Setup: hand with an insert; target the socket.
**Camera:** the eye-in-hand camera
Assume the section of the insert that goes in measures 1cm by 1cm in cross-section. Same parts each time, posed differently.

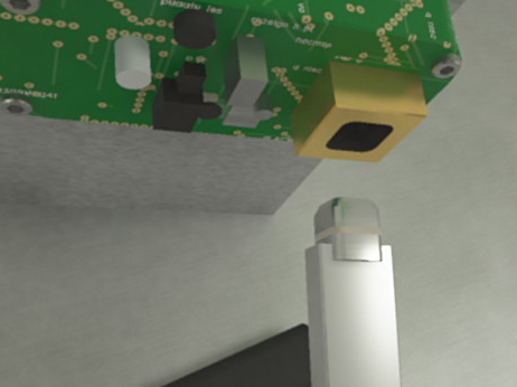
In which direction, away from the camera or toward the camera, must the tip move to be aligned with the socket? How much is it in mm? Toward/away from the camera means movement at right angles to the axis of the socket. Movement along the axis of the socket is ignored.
away, 4.1 mm
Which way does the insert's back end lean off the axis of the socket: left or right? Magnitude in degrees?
left, 5°
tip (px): (345, 203)

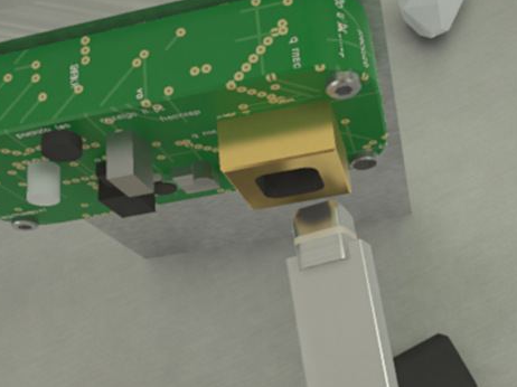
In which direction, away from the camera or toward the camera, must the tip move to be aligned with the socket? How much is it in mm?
toward, 8.5 mm
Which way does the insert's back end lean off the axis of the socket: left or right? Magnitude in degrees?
right, 3°
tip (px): (320, 209)

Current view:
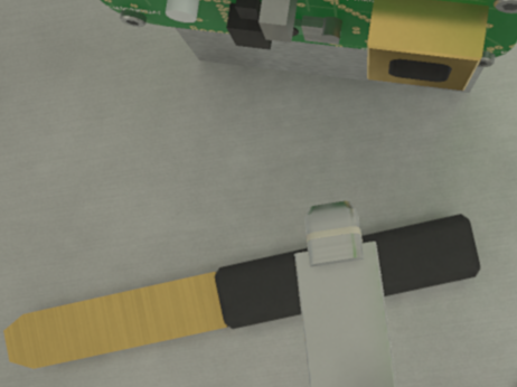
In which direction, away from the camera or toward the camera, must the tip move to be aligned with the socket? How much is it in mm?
toward, 2.9 mm
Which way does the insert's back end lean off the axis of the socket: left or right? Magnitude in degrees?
right, 16°
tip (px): (331, 210)

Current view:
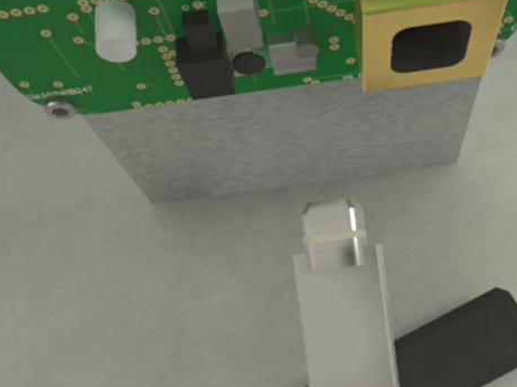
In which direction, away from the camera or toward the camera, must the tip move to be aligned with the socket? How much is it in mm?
toward, 20.9 mm
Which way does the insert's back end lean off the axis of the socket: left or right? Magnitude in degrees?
left, 2°
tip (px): (330, 200)
